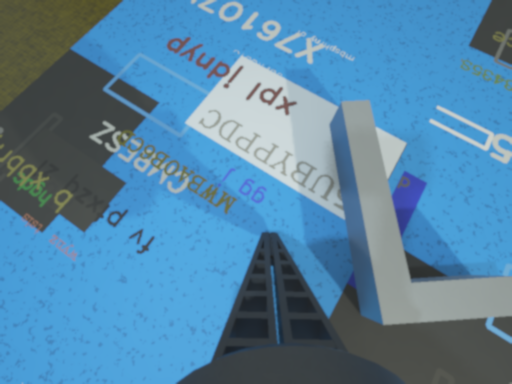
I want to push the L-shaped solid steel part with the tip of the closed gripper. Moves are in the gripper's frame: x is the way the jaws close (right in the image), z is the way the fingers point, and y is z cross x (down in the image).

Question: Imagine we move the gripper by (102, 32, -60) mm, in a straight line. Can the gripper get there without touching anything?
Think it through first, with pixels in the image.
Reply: Path of the gripper's tip: (269, 237) to (473, 357)
Height above the table: 5 mm to 34 mm
After 63 mm, a finger hits the L-shaped solid steel part at (382, 317).
Answer: No.

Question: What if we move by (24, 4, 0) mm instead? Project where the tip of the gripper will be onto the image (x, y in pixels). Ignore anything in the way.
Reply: (303, 242)
